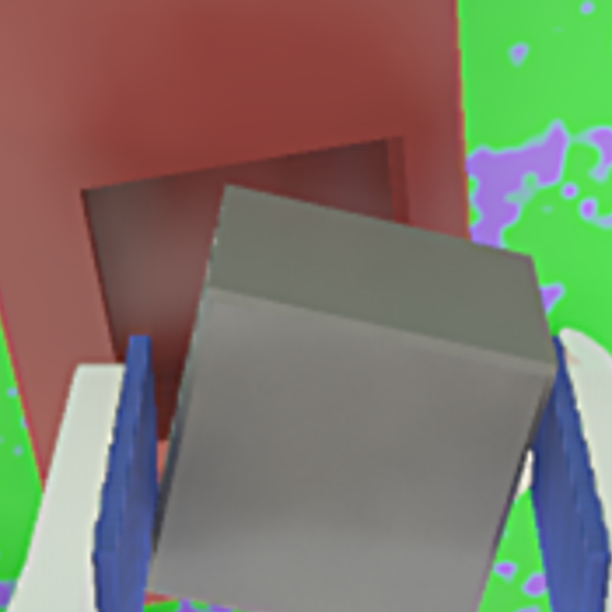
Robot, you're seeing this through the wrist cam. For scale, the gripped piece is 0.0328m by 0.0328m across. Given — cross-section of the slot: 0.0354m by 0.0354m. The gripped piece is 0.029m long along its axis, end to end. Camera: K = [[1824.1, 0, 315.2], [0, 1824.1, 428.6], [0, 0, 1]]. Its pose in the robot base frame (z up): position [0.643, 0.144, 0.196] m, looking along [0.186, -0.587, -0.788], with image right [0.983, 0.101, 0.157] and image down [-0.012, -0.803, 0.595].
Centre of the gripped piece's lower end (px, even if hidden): (343, 355)
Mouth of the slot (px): (261, 298)
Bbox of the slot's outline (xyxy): [79, 135, 424, 447]
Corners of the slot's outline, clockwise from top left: (79, 189), (403, 135), (424, 395), (132, 447)
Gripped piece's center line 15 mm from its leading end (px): (342, 417)
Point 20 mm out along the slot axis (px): (287, 401)
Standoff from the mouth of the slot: 14 mm
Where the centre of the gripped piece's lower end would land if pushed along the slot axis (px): (323, 288)
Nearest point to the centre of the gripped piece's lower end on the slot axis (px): (278, 366)
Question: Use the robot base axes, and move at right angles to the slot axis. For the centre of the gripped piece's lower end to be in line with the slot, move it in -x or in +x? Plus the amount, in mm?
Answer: -x, 7 mm
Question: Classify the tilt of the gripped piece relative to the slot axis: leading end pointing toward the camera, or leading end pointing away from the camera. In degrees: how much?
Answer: Away, 12.2°
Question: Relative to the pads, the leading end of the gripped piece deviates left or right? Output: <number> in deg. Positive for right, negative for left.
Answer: 1.2
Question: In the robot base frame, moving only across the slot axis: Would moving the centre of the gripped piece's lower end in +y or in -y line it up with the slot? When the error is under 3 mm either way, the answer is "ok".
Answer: ok
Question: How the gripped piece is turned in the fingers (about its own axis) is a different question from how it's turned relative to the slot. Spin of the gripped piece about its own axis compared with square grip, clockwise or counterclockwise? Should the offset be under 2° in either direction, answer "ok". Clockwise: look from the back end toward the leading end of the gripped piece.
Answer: Clockwise
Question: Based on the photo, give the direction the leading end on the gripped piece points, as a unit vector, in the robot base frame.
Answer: [0.19, -0.16, -0.97]
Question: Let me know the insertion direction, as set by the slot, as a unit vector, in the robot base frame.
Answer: [0.00, 0.00, -1.00]
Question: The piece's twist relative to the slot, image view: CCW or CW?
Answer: CW
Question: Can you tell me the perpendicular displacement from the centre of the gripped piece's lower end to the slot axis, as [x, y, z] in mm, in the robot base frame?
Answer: [-7.0, -1.4, 0.0]
